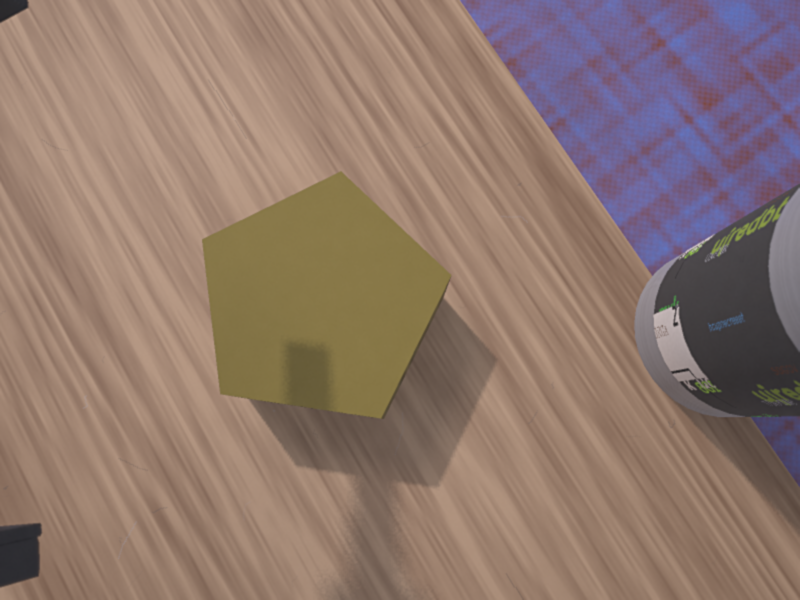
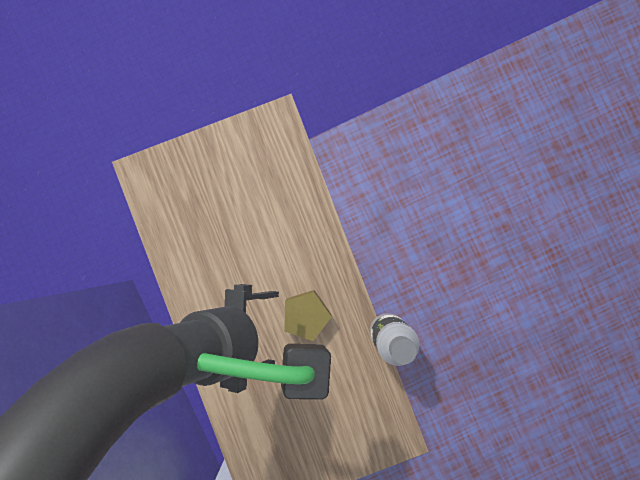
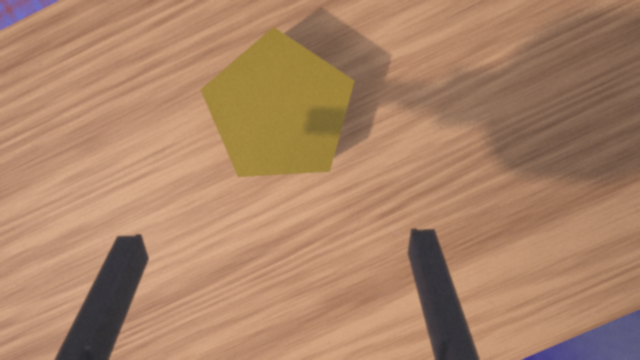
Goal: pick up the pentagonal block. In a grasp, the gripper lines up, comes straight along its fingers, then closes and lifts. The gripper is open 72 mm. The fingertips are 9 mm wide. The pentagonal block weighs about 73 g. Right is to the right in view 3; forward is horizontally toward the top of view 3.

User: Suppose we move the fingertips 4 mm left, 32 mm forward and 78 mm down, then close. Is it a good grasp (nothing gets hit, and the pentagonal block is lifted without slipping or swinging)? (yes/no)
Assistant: yes
